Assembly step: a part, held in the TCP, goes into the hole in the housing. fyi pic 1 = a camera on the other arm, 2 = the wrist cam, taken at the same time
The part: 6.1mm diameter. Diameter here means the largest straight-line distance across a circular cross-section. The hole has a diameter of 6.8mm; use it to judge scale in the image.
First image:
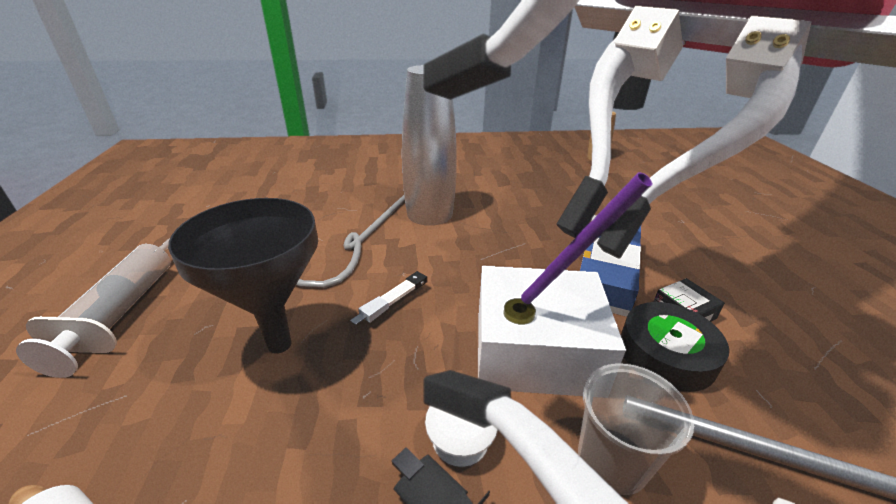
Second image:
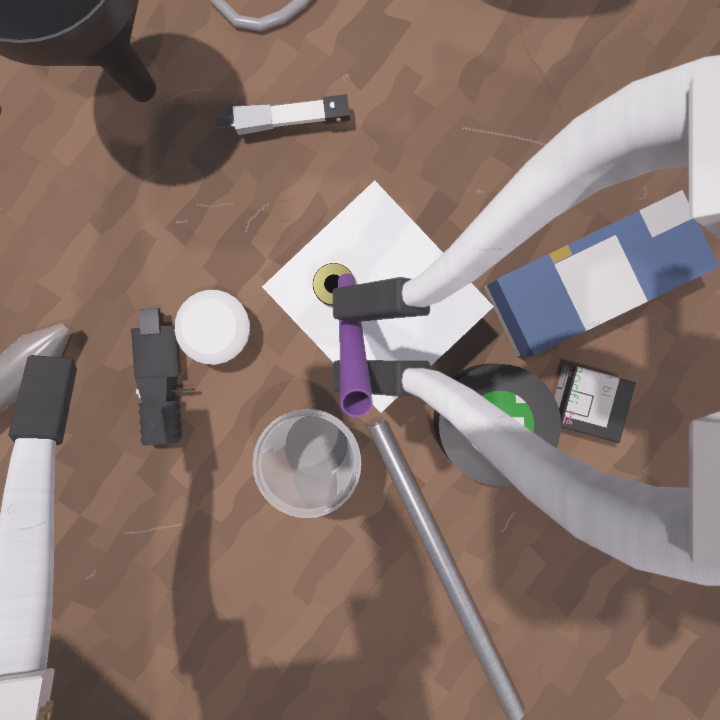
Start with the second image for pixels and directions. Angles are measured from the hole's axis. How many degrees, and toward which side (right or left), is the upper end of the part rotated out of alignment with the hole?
3° to the right
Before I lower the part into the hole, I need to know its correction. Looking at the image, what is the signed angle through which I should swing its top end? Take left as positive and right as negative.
3°
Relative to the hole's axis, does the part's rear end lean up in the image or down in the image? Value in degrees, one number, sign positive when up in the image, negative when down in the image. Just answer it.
-26
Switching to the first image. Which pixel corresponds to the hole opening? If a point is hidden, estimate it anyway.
(519, 307)
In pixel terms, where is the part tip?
(526, 298)
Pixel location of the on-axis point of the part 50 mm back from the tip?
(591, 233)
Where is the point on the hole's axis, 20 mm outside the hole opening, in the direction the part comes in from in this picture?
(525, 273)
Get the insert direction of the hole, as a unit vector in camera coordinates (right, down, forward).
[-0.02, 0.82, 0.57]
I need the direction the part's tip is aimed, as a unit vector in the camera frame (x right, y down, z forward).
[-0.35, 0.57, 0.74]
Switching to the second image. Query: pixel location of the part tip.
(346, 282)
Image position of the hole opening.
(333, 283)
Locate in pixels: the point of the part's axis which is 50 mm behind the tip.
(351, 341)
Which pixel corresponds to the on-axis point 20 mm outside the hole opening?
(329, 273)
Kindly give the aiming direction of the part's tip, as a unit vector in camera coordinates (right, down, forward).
[-0.05, -0.44, 0.90]
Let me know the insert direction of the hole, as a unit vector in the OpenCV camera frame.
[0.00, 0.00, 1.00]
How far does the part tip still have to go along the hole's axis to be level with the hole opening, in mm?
3 mm
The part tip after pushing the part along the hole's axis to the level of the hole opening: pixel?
(347, 283)
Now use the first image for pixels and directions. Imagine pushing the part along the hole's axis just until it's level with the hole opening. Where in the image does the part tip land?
(525, 303)
